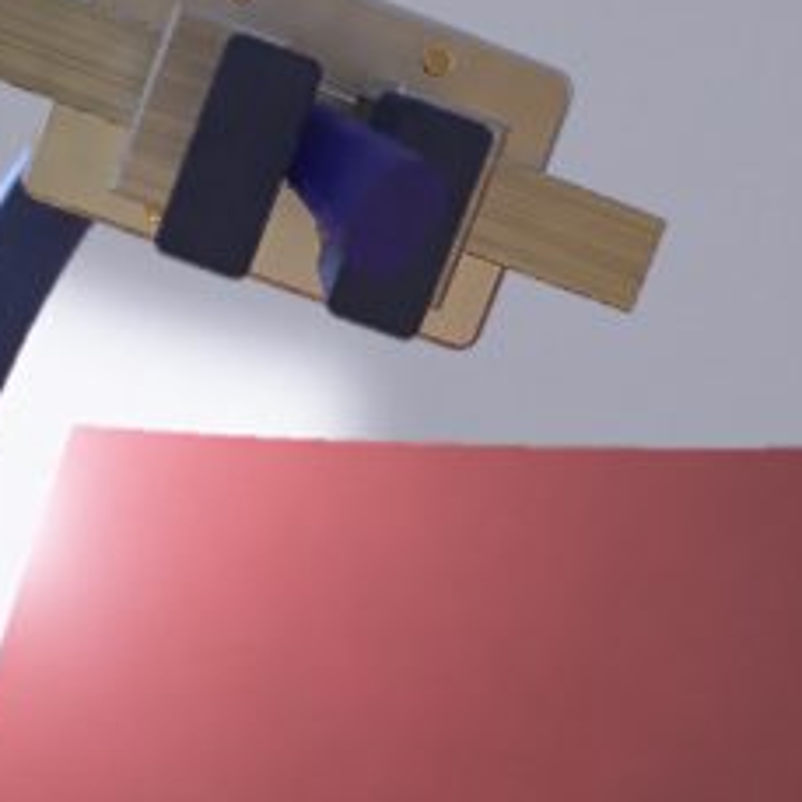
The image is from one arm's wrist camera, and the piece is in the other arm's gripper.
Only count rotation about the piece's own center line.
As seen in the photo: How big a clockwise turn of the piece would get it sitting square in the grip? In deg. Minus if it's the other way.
-15
